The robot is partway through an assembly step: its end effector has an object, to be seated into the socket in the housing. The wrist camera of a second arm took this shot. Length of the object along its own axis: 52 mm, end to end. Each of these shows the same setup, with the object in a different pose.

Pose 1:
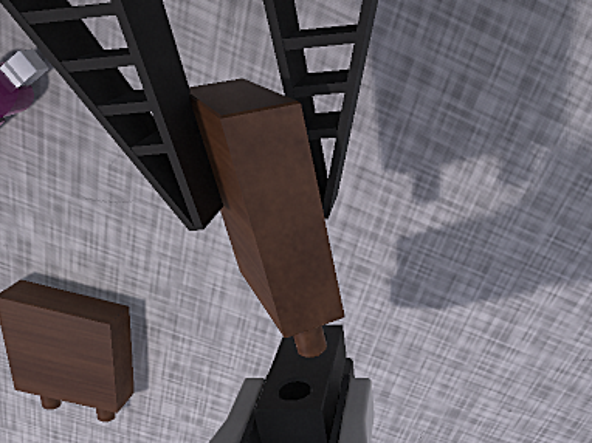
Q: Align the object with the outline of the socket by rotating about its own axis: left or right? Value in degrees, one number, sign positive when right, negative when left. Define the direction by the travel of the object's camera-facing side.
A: -29
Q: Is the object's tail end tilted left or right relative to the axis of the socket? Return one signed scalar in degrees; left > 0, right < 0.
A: +5
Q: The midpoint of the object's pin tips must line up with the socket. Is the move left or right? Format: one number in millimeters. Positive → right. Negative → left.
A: 0
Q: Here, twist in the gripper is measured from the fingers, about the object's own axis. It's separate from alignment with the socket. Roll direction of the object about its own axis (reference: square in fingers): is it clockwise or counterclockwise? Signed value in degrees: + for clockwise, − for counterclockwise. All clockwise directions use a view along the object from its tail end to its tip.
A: -29
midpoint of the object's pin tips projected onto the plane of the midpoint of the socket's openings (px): [303, 362]

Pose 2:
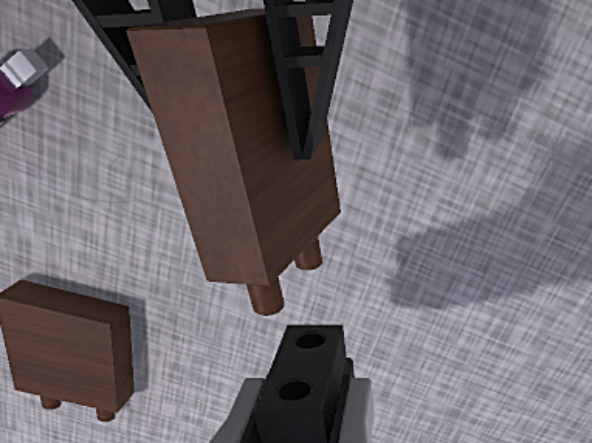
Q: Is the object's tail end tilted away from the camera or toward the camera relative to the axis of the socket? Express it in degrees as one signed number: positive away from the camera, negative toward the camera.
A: +1
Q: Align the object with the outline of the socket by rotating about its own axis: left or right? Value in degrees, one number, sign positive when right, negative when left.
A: +13
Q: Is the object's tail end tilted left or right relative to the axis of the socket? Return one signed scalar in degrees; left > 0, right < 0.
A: +3
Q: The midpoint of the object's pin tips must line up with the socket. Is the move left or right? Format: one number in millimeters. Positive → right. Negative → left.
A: 0
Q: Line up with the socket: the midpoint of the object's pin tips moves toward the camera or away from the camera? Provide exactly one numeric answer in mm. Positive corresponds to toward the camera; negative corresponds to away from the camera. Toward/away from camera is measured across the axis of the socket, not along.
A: 0
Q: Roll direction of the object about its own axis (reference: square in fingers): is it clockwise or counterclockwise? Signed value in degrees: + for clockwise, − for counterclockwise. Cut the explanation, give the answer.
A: +13
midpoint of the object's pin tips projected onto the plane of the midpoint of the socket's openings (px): [303, 362]

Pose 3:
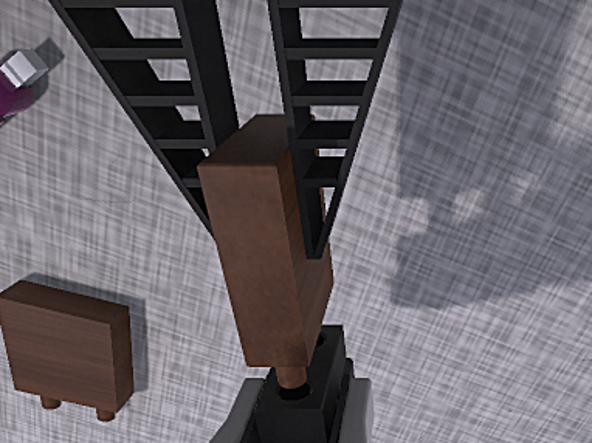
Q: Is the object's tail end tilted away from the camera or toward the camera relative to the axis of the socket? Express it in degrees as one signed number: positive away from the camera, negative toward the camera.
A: 0
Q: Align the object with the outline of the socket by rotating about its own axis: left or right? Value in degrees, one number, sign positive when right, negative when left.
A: 0
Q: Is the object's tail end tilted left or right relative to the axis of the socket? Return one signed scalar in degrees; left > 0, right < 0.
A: 0
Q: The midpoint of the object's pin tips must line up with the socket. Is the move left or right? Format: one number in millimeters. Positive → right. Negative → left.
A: 0
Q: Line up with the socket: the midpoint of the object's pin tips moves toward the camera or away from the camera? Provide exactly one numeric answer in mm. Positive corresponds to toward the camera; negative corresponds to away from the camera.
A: 0
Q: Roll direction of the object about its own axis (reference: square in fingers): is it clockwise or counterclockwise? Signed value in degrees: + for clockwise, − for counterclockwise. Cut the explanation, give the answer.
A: 0
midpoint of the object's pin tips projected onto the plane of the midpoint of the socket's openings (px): [302, 362]

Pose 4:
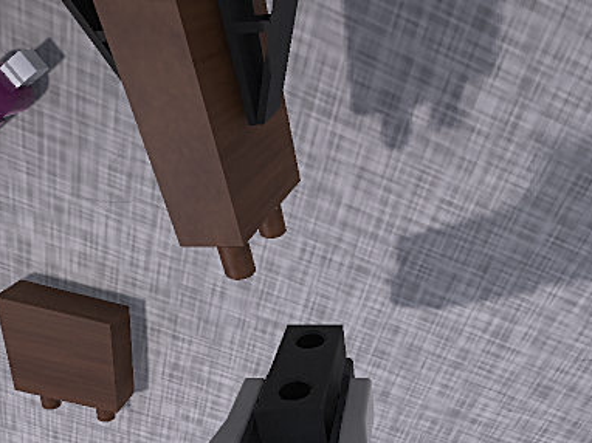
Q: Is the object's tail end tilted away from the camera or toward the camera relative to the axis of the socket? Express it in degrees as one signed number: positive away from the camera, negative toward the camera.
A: 0
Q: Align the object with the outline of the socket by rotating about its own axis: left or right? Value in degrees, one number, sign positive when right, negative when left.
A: +6
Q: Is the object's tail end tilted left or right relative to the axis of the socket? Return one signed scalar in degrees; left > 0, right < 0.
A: +3
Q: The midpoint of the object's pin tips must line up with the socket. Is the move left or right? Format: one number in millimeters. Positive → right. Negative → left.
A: +6
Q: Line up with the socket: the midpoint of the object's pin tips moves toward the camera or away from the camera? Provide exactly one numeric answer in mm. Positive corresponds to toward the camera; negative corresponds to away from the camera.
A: +10
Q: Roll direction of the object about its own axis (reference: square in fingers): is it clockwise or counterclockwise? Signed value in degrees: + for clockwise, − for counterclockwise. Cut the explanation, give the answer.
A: +6
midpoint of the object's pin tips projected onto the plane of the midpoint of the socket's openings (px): [277, 344]

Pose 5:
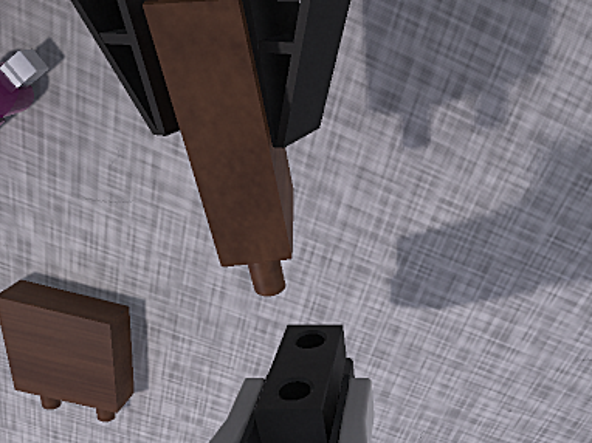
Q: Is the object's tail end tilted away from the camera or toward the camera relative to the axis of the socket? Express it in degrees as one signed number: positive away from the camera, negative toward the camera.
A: 0
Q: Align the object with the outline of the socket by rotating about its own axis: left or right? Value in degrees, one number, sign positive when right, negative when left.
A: -11
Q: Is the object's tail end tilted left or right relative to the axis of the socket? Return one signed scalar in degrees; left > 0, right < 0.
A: +2
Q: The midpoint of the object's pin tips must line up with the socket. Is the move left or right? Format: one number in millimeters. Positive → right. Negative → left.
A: +3
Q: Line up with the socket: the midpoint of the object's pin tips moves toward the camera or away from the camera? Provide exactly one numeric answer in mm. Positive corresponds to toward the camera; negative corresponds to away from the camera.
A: +4
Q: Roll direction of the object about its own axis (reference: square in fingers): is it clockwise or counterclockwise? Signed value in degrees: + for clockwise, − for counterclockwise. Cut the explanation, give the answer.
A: -29
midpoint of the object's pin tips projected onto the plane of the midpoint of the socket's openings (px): [289, 356]

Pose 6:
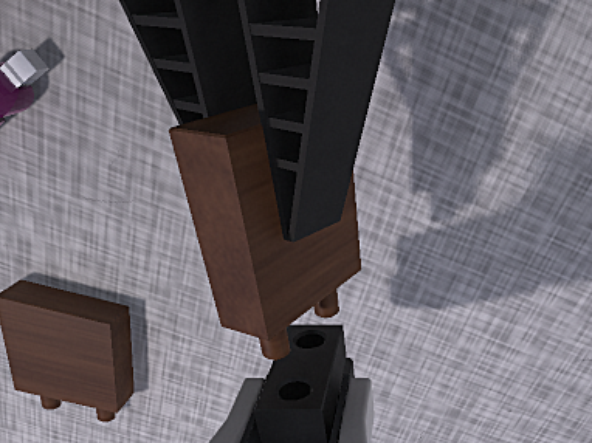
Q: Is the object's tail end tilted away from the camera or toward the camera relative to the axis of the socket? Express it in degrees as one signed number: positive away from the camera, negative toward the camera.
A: 0
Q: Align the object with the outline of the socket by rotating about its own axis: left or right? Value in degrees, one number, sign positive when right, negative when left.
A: +26
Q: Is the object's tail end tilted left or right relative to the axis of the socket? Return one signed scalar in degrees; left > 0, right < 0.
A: 0
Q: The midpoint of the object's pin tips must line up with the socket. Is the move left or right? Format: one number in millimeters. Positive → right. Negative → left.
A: -1
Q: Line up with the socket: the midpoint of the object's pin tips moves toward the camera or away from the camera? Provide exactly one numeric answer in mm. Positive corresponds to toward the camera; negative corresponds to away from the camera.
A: +6
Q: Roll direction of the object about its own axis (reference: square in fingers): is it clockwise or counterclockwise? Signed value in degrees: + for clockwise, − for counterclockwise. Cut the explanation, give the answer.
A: -9
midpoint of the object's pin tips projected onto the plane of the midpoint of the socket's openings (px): [306, 349]

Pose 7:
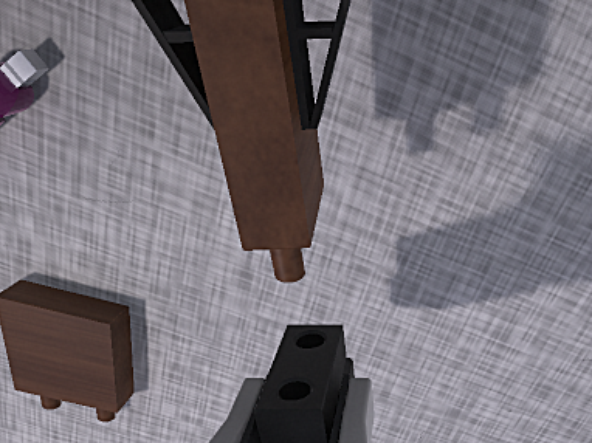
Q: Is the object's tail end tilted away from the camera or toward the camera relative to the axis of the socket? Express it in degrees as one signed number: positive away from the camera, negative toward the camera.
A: 0
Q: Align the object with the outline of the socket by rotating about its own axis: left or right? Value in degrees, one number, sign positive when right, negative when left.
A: -5
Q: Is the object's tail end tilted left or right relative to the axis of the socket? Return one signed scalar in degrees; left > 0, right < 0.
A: +1
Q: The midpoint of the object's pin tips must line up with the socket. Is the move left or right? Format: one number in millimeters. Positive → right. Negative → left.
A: -3
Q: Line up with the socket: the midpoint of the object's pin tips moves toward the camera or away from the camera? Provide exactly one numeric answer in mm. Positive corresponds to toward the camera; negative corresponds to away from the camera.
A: +7
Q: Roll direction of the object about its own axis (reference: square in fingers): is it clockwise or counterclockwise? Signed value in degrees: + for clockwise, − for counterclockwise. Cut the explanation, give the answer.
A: 0
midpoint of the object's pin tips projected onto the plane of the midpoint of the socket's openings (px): [310, 344]
